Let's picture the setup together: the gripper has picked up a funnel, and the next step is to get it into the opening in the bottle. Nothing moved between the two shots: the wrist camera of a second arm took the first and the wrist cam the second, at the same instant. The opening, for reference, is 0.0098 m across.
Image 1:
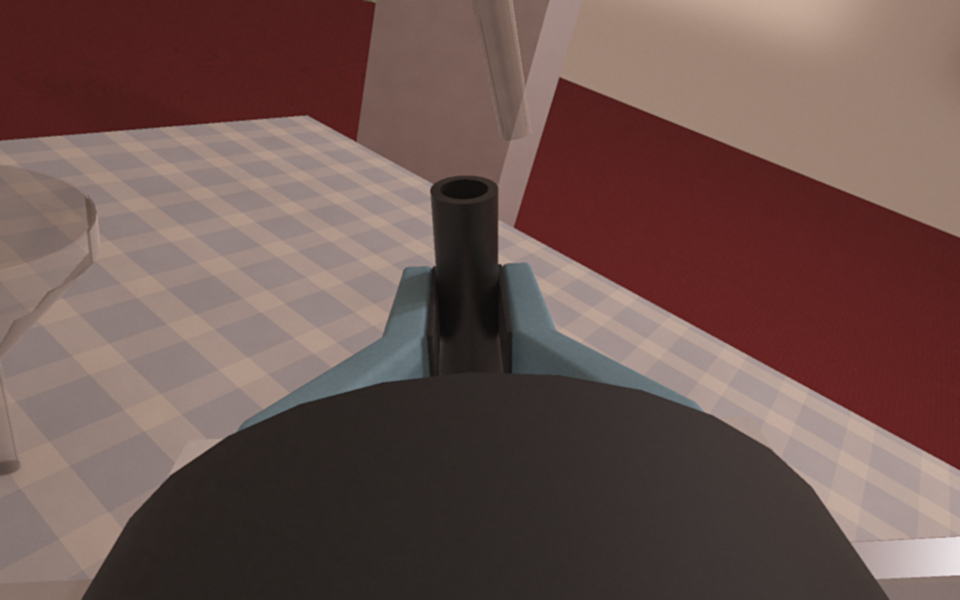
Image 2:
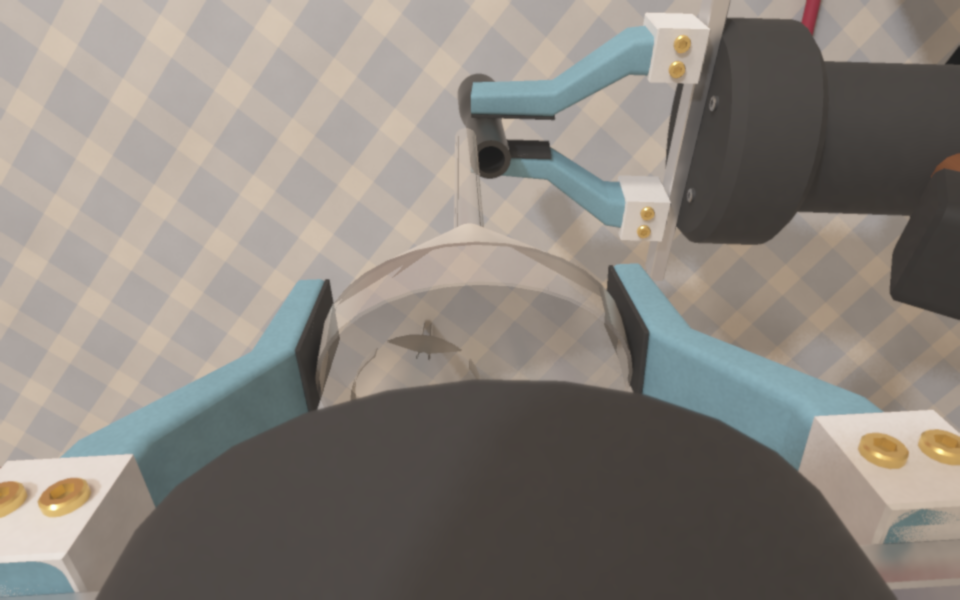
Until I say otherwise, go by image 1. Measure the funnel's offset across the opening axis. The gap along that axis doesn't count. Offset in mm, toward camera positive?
-9.2 mm

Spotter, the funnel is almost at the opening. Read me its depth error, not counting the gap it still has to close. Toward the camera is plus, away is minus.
-9.2 mm

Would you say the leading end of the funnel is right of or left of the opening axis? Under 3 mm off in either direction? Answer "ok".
right

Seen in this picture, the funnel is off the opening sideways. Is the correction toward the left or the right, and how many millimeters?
Toward the left, 10.6 mm

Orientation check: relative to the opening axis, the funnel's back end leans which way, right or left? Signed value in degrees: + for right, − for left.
-10.8

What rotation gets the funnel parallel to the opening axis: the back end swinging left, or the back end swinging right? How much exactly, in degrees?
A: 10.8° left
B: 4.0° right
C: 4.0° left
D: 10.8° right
D

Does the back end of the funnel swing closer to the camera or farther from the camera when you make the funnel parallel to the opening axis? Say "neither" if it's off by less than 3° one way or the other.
neither

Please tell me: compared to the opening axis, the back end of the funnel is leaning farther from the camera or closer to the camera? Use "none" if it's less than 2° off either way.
none
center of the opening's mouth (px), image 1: (464, 189)
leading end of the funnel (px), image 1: (515, 134)
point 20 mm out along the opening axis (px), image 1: (460, 87)
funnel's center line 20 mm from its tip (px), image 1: (497, 31)
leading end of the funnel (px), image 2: (465, 137)
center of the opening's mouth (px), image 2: (490, 159)
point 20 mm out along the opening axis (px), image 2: (495, 186)
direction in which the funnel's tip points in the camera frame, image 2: [-0.04, -0.74, 0.67]
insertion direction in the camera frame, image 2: [-0.07, -0.60, 0.80]
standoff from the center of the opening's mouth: 0.79 cm
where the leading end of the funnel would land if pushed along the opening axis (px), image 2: (464, 128)
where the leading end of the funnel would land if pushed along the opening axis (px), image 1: (515, 170)

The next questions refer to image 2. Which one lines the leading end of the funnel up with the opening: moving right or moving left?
right

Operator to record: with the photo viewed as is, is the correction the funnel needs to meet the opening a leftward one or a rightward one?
Rightward
